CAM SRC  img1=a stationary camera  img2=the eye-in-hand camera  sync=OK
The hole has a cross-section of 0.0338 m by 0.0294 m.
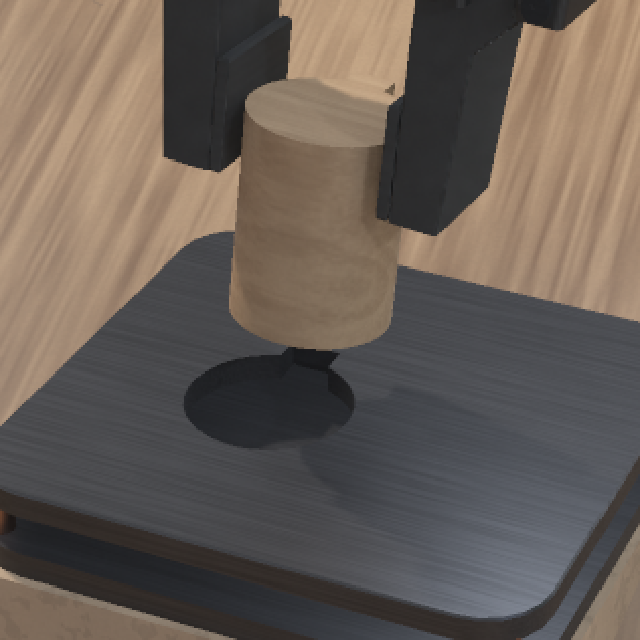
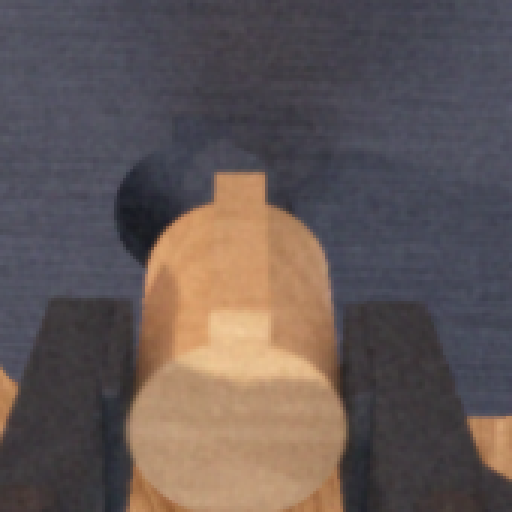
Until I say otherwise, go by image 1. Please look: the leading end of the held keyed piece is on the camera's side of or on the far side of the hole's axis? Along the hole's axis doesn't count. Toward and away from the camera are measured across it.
Camera's side
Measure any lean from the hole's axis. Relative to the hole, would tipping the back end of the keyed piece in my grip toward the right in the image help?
No
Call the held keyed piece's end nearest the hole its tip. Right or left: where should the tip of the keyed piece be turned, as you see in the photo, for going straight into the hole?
right
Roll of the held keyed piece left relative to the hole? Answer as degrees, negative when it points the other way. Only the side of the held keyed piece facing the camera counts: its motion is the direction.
0
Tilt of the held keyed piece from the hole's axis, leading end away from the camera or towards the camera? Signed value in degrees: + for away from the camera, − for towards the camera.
-3
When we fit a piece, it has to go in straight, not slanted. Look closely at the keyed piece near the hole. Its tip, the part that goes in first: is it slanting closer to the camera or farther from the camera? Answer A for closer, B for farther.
A
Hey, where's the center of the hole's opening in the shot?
(269,401)
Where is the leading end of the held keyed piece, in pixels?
(310,310)
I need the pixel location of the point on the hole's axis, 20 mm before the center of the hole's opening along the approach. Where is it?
(268,301)
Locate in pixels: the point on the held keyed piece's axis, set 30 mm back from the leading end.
(326,146)
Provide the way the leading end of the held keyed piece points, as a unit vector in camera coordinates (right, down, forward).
[-0.12, 0.85, 0.51]
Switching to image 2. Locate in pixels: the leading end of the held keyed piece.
(237,280)
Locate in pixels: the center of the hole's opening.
(203,217)
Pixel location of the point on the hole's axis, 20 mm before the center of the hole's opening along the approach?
(193,292)
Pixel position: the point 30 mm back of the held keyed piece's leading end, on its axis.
(237,403)
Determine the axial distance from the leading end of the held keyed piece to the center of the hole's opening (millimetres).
19.0 mm
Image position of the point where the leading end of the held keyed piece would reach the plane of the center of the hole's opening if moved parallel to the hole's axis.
(244,209)
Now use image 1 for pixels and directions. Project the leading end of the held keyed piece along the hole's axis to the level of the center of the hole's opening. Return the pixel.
(310,404)
